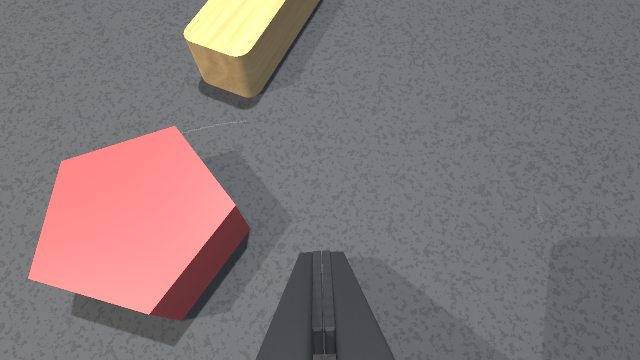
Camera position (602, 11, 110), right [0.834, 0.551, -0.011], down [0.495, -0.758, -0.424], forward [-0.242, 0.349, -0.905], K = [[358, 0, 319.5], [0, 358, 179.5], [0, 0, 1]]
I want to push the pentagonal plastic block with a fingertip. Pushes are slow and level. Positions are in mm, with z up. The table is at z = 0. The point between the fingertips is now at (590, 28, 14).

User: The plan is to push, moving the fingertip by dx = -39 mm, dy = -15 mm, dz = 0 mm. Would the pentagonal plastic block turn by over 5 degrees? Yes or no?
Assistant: No
